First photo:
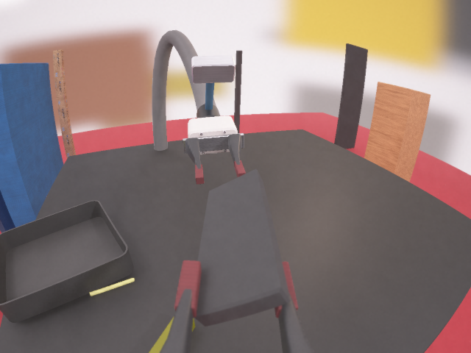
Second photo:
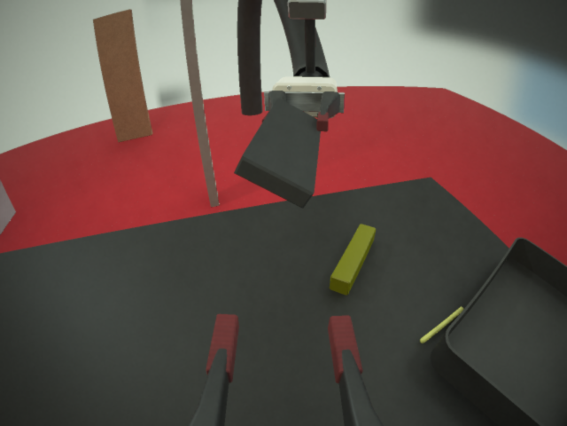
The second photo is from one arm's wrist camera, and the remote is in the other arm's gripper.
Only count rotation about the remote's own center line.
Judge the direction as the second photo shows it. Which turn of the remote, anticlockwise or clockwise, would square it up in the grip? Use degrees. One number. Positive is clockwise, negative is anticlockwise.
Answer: -29.3

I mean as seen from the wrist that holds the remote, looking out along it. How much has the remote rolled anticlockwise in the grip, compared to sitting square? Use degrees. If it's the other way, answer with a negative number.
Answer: 29.3

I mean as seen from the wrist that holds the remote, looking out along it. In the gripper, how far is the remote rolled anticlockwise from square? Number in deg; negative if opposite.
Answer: 29.3
